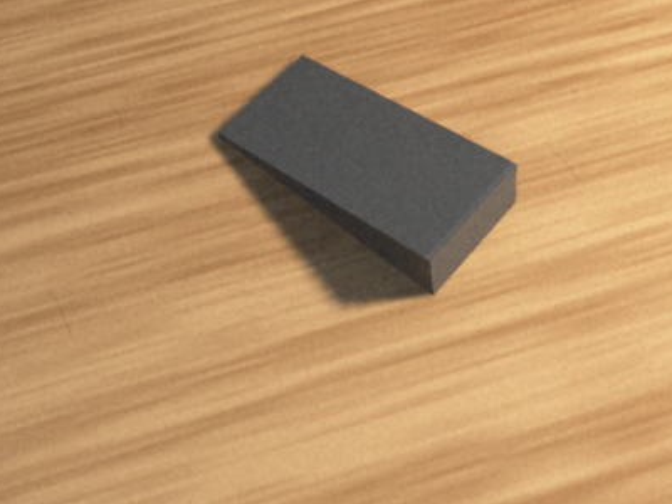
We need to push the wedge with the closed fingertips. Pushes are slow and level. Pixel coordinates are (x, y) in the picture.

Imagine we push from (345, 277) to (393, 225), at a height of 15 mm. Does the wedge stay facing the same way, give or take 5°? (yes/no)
no
